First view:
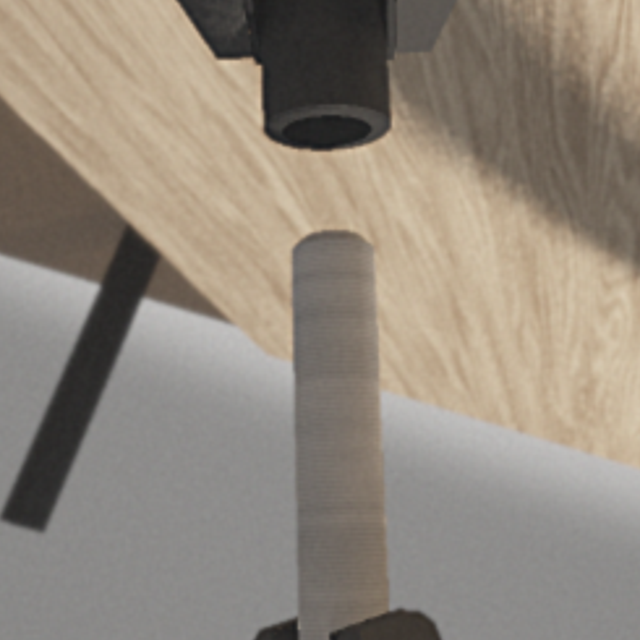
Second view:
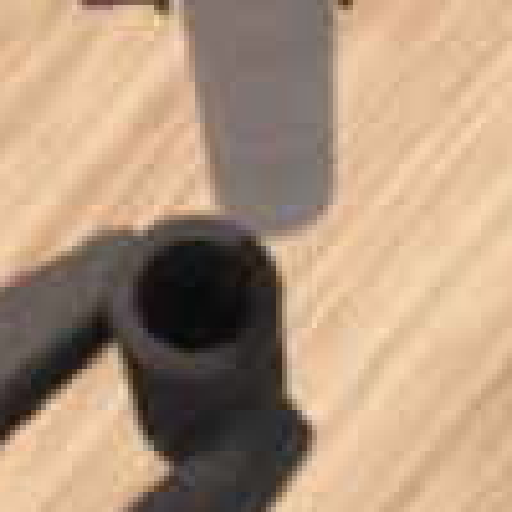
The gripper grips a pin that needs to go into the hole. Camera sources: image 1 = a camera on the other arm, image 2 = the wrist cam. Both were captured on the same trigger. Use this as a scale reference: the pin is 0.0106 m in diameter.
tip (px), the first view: (332, 237)
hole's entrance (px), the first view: (327, 131)
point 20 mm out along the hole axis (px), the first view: (333, 293)
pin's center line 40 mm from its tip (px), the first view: (342, 566)
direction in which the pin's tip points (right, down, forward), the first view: [-0.04, -0.96, 0.27]
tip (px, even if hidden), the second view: (273, 184)
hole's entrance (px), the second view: (195, 294)
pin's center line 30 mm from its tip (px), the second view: (261, 35)
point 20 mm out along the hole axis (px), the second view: (183, 211)
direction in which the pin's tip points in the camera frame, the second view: [-0.01, 0.24, 0.97]
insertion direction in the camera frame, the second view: [-0.03, 0.26, 0.96]
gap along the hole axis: 10.9 mm
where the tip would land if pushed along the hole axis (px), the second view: (275, 231)
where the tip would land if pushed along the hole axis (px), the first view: (329, 155)
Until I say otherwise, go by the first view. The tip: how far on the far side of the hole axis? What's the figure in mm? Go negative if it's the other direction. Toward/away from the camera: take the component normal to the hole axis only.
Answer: 9.2
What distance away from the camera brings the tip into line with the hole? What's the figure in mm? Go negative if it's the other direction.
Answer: -9.2
